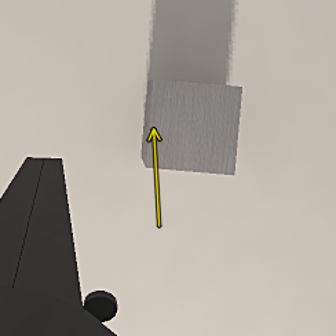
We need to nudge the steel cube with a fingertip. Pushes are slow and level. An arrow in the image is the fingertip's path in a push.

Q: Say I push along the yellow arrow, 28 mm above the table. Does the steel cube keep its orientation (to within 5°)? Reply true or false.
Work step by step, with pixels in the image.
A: The push goes from [159, 226] to [153, 129].
In the image, it goes mostly up.
The center of mass is at [187, 124].
The push's line passes left of the center of mass.
Pushing up, left of the center of mass, turns it clockwise.
Answer: false
